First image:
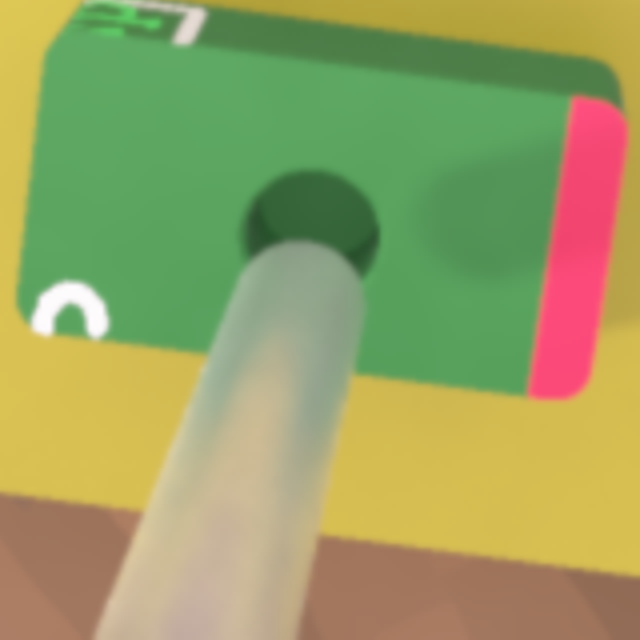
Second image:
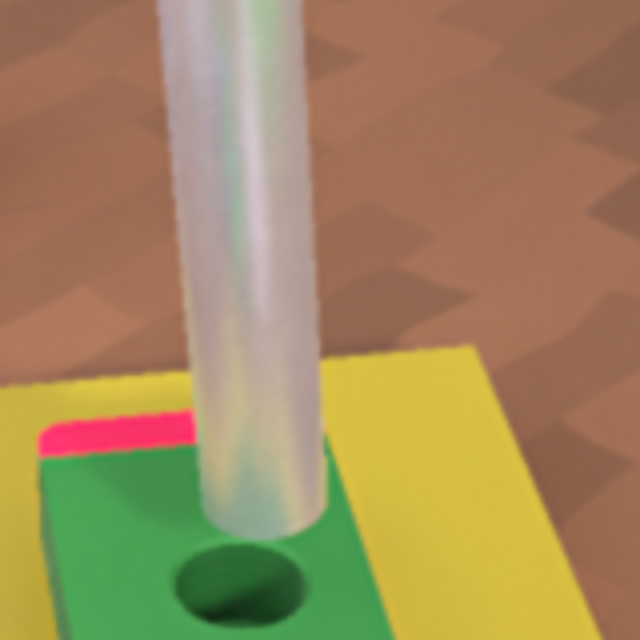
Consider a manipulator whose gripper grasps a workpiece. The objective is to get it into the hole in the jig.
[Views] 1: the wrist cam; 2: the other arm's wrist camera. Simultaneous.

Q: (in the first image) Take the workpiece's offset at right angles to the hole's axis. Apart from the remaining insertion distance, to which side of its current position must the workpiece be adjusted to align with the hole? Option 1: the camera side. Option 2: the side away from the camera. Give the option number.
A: 1

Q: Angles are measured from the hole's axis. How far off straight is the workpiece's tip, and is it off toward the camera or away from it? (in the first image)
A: 4.4°, away from the camera
